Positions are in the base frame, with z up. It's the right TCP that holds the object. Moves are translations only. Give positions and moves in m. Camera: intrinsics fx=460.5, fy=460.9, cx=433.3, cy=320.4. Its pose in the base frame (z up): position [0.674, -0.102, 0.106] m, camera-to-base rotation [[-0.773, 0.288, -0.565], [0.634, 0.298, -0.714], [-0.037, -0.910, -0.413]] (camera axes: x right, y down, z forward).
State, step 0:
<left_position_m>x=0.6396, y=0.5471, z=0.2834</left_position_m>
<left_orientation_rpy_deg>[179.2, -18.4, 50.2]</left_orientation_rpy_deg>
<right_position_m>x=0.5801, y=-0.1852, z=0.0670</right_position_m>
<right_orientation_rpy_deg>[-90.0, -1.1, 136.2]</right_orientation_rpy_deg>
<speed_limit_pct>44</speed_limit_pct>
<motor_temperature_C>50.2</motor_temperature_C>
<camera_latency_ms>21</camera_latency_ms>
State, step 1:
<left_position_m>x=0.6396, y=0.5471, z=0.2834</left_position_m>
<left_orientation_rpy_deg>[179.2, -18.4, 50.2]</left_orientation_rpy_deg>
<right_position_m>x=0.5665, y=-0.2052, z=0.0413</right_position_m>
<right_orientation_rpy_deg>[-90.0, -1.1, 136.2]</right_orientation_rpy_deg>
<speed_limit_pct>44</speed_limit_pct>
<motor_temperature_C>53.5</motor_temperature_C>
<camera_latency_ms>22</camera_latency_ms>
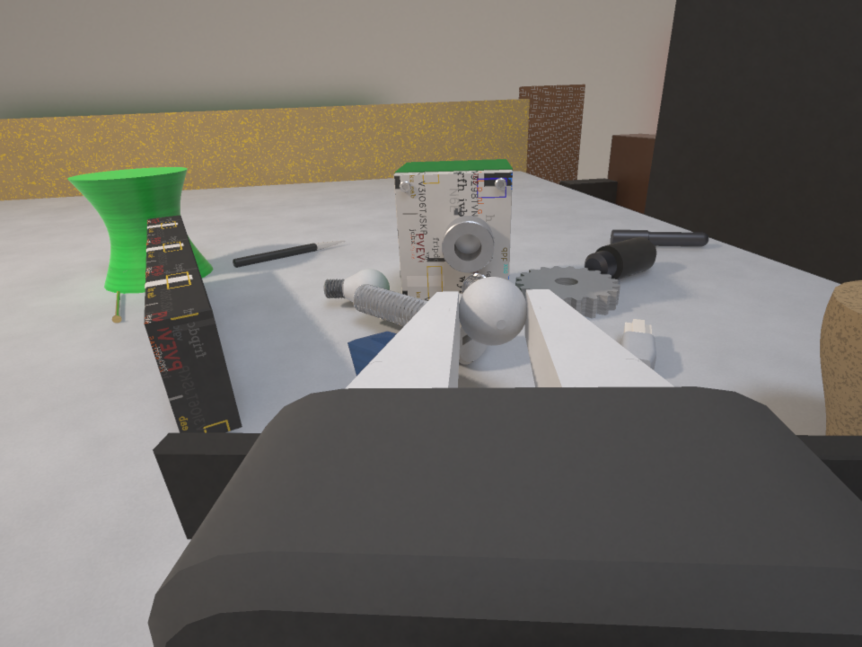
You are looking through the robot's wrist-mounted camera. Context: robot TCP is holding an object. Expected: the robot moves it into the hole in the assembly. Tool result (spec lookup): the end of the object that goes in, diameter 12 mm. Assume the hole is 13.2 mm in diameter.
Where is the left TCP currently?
x=0.6396, y=0.5471, z=0.2834

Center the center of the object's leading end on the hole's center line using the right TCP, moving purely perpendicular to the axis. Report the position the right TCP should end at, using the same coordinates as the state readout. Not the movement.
x=0.5691, y=-0.2077, z=0.0452

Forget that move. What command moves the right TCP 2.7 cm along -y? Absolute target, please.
x=0.5665, y=-0.2322, z=0.0413
